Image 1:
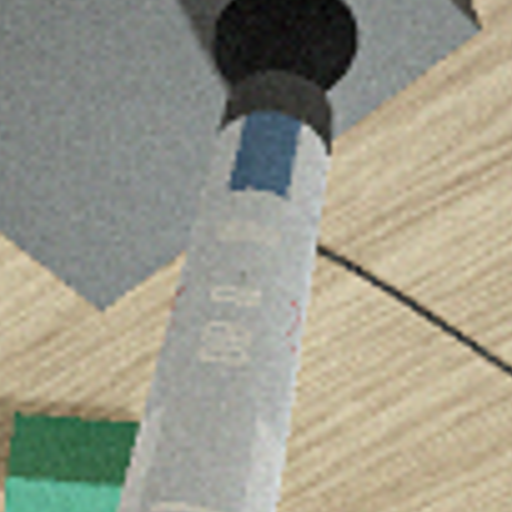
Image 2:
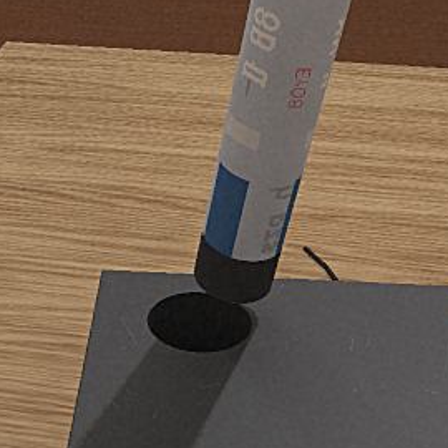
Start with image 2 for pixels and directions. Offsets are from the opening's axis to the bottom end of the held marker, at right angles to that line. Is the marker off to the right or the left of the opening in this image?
The right
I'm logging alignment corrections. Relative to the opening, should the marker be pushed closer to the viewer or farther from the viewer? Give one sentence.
It should be pushed closer to the viewer.
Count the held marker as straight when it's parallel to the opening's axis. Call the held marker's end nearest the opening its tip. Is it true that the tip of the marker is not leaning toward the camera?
Yes
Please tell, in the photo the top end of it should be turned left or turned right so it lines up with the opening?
left
